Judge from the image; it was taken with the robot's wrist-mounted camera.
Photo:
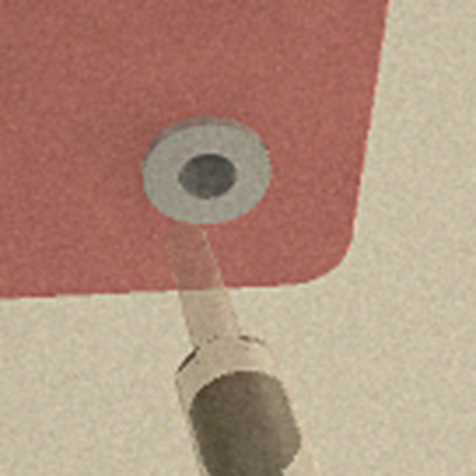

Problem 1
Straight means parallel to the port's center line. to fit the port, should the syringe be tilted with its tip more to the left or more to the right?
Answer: right

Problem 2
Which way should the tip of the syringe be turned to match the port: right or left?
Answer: Right

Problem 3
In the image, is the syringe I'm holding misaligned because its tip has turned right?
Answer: No

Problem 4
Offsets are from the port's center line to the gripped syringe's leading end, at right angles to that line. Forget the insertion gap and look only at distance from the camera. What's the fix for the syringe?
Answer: Move it away from the camera.

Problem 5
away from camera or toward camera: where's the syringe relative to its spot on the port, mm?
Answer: toward camera, 6.5 mm

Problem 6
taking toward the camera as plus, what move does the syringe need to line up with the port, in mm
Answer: -6.5 mm

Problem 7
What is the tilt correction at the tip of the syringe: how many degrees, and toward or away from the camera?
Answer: 2° toward the camera

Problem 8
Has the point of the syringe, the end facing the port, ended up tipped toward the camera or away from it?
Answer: Away from it

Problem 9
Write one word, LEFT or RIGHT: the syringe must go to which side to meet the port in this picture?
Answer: RIGHT
